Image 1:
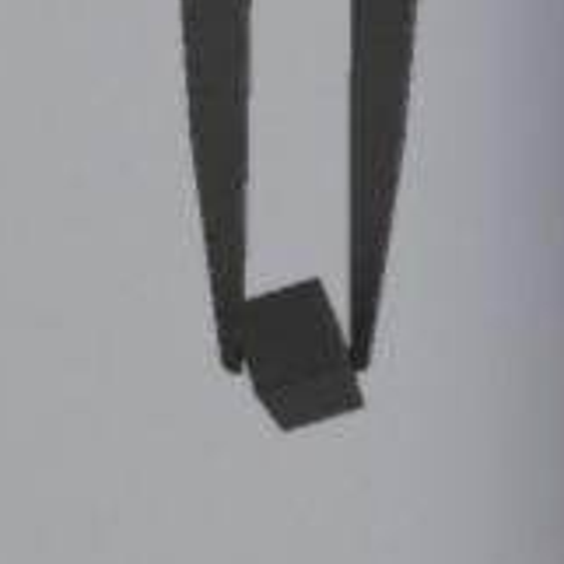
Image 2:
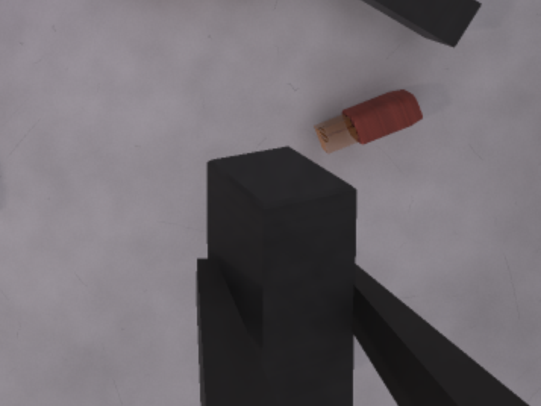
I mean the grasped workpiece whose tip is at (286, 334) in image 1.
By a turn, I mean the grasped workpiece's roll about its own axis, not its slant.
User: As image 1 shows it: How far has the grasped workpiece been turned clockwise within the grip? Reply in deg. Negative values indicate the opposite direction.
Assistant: -18
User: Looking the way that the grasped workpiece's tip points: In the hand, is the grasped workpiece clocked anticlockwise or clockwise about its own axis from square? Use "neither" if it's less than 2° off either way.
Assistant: clockwise
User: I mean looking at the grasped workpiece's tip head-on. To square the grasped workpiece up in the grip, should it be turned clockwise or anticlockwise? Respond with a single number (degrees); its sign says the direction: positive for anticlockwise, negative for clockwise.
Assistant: -18
